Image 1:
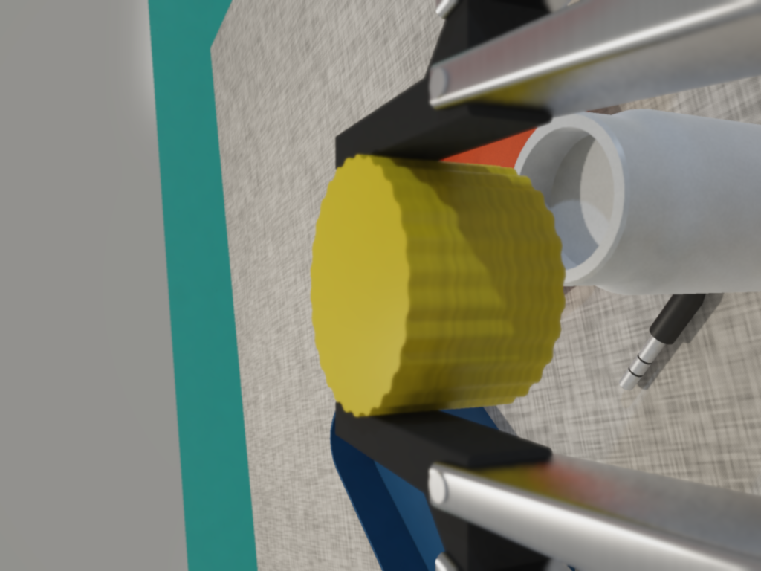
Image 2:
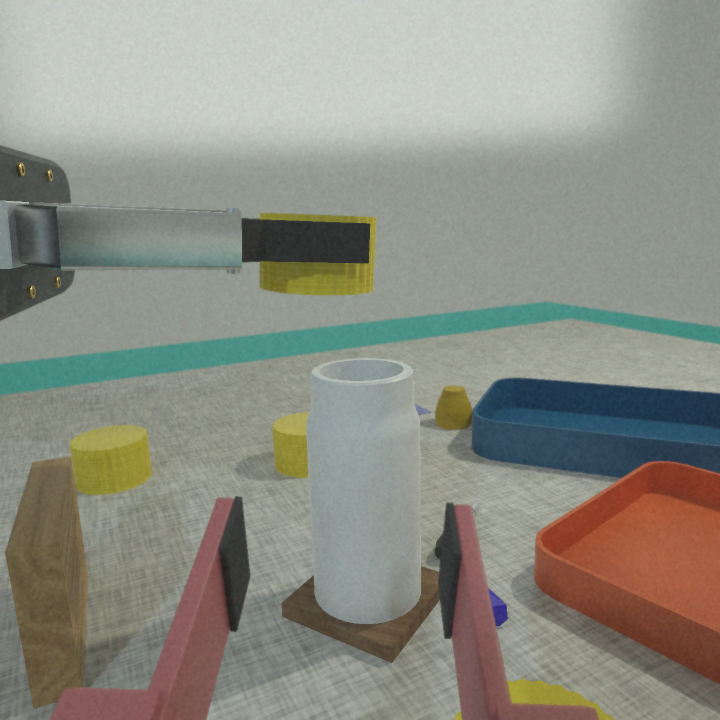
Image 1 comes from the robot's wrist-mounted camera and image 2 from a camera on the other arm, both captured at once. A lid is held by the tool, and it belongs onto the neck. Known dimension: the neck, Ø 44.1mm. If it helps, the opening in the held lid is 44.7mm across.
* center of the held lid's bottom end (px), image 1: [489, 285]
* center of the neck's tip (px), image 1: [560, 199]
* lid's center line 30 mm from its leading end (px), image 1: [359, 285]
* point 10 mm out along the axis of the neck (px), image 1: [529, 197]
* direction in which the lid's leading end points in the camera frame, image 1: [0.91, 0.00, 0.41]
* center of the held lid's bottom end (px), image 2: [316, 288]
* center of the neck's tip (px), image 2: [361, 369]
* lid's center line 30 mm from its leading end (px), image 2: [318, 219]
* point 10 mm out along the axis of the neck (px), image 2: [360, 346]
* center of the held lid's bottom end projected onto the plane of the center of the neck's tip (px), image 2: [320, 361]
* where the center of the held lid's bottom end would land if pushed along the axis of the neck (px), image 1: [604, 283]

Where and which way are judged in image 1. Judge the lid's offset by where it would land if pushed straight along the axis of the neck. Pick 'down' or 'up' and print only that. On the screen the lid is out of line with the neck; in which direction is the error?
down

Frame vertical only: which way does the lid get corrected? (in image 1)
Toward the top

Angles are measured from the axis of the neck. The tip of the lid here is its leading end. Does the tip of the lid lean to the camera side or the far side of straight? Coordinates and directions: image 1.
It leans to the camera side, by 4°.

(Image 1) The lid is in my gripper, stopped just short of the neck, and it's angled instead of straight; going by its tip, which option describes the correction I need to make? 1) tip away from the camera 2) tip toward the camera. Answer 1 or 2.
1

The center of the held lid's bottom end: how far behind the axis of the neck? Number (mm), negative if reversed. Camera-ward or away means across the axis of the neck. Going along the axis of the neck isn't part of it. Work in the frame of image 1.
-16.4
